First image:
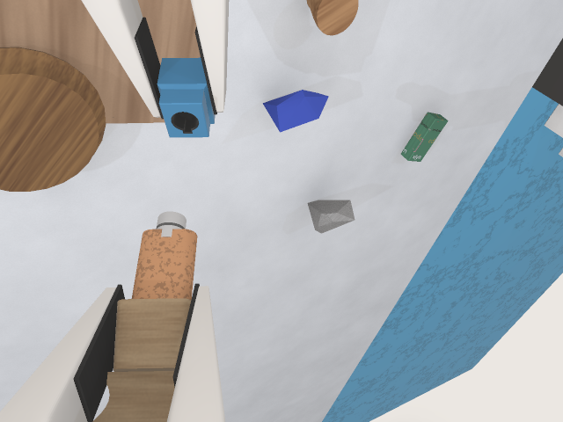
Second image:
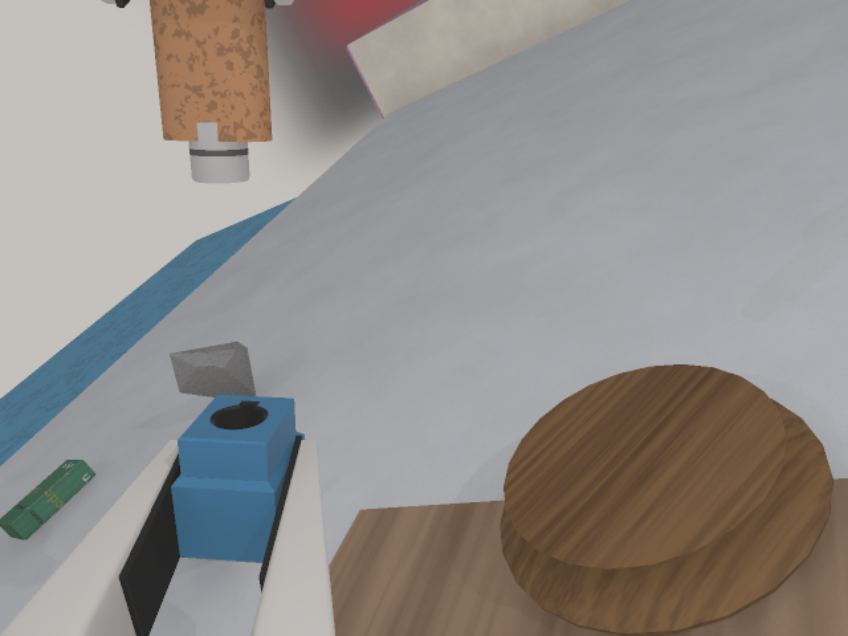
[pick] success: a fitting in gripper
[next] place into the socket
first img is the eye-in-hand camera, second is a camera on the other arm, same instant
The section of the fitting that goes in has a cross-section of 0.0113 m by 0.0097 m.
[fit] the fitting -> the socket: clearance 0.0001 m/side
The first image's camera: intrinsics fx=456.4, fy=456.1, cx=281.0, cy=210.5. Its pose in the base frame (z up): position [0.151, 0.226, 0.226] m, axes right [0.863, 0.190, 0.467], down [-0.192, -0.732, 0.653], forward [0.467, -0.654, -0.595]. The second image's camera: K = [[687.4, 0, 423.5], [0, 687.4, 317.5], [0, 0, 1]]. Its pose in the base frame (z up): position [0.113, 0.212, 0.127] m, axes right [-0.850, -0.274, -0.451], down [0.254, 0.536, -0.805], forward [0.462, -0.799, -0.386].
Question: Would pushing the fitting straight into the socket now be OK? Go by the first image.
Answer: Yes. It's lined up and straight, so slide it straight in.
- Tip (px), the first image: [172, 218]
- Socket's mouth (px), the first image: [185, 121]
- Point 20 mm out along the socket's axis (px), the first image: [179, 160]
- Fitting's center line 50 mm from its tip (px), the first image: [153, 366]
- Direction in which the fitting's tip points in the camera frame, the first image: [-0.02, -0.84, 0.54]
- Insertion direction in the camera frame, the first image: [-0.02, -0.84, 0.54]
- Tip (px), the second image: [221, 180]
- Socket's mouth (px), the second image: [239, 416]
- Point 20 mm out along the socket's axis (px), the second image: [232, 319]
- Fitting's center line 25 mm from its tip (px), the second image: [209, 25]
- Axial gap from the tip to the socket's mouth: 46 mm
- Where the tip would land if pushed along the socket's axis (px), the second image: [239, 416]
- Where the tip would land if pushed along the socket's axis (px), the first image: [185, 121]
